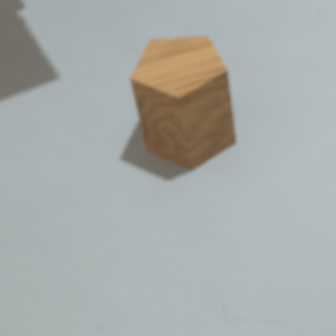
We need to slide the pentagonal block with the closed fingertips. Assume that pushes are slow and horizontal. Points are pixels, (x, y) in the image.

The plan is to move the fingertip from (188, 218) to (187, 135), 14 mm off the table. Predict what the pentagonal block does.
It slides along with almost no turn.
